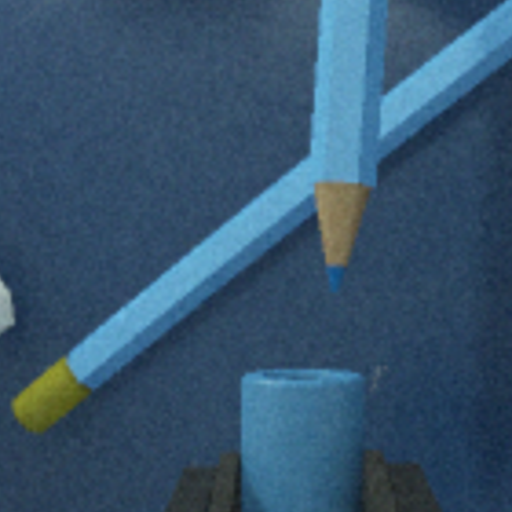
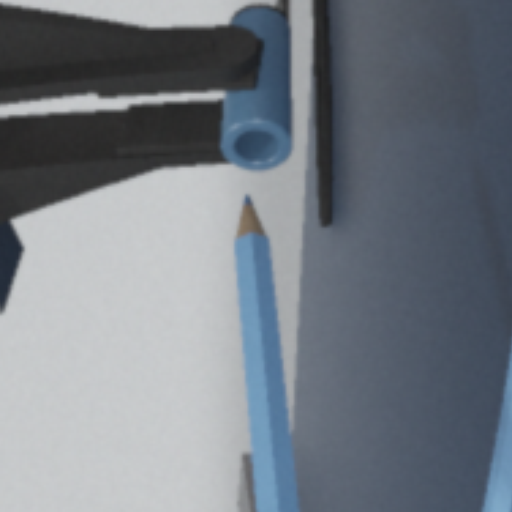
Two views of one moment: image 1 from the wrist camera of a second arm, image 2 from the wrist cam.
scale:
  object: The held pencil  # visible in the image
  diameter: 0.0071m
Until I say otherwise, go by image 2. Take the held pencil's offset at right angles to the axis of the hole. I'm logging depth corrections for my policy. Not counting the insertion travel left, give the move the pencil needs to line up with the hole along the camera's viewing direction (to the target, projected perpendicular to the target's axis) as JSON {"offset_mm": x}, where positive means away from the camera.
{"offset_mm": -3.6}
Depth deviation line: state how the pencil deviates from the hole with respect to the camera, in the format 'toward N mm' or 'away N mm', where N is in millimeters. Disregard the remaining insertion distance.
away 3.6 mm
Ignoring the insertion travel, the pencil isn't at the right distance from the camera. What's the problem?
It's too far from the camera.
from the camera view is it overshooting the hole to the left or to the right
to the left
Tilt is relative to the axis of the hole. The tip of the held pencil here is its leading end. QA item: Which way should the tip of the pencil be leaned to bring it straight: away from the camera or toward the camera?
The tip should be leaned 3.2° away from the camera.
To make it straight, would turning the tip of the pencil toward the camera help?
No
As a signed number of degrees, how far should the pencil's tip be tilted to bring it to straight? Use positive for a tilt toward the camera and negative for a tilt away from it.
-3.2°
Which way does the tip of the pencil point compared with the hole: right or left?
Left
